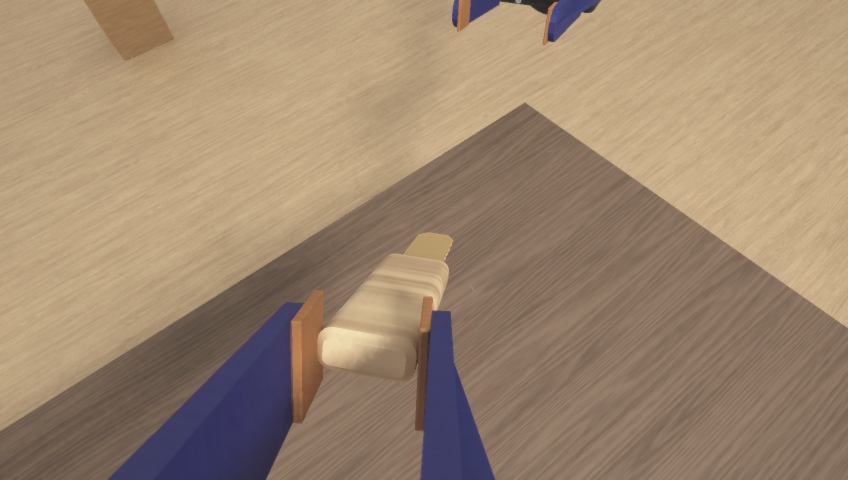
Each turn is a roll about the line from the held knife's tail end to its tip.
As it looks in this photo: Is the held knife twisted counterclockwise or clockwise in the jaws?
clockwise
